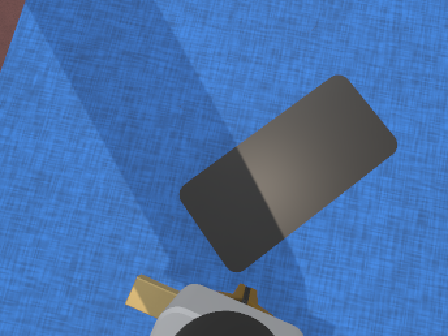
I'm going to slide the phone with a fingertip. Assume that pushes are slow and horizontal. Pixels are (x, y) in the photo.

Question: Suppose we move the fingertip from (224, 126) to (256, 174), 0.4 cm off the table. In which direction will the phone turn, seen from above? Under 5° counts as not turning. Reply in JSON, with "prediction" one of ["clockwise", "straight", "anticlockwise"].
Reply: {"prediction": "anticlockwise"}
